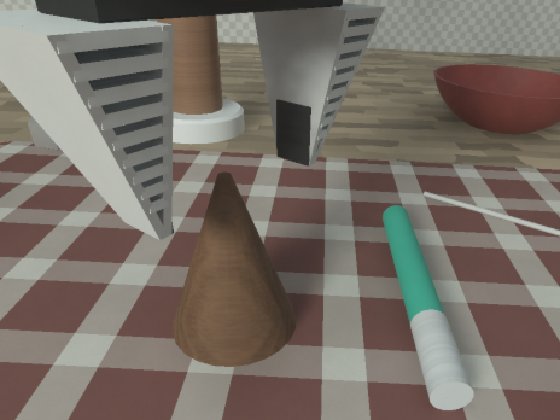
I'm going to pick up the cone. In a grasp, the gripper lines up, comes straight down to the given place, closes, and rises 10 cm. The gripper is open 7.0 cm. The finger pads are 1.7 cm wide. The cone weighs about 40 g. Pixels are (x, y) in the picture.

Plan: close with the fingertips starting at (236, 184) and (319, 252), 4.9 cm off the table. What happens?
The fingers miss it, and close on air.
